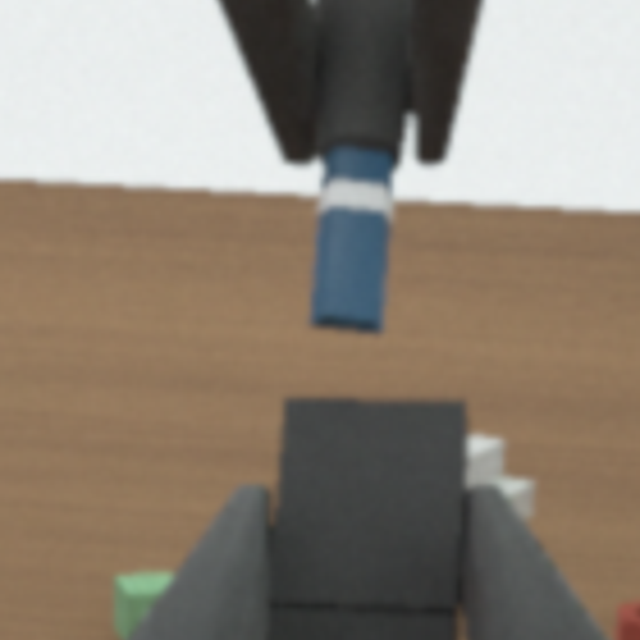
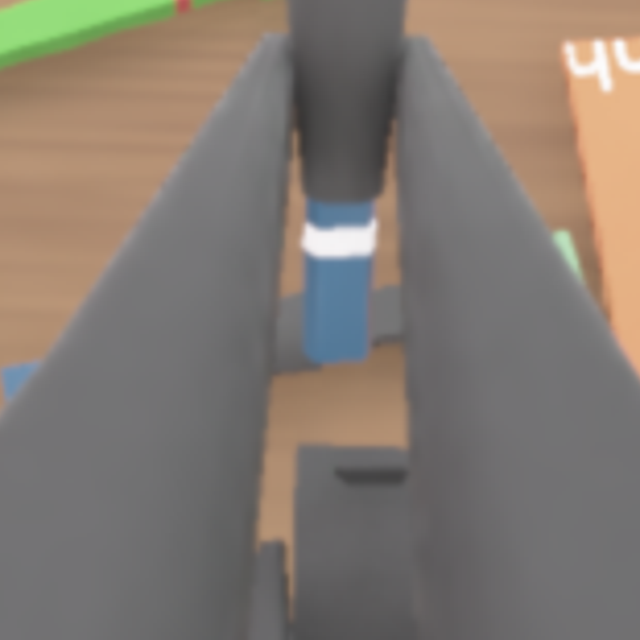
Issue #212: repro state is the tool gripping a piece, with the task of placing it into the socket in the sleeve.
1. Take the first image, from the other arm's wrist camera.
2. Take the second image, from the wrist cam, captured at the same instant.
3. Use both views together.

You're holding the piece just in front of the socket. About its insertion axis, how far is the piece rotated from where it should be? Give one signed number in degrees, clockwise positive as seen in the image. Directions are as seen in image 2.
-11°
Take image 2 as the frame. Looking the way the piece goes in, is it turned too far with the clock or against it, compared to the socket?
Against it
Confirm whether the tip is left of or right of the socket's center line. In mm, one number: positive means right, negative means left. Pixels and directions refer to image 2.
-3.3
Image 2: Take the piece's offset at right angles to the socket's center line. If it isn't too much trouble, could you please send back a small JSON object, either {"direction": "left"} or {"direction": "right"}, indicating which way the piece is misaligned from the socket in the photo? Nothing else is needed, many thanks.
{"direction": "left"}
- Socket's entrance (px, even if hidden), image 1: [378, 430]
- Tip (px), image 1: [347, 324]
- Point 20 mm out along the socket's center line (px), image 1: [392, 212]
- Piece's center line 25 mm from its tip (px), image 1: [366, 70]
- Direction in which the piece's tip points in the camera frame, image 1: [-0.09, 0.94, -0.34]
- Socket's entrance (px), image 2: [372, 474]
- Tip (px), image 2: [338, 356]
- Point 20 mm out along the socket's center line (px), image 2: [378, 274]
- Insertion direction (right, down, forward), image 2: [0.01, 0.92, 0.40]
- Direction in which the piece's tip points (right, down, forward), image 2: [0.01, 0.92, 0.40]
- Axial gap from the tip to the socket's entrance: 10.8 mm
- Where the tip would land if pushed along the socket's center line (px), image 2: [336, 460]
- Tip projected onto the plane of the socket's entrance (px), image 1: [338, 442]
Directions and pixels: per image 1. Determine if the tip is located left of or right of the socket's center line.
Left
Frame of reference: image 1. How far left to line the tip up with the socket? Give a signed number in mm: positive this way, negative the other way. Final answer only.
-3.0
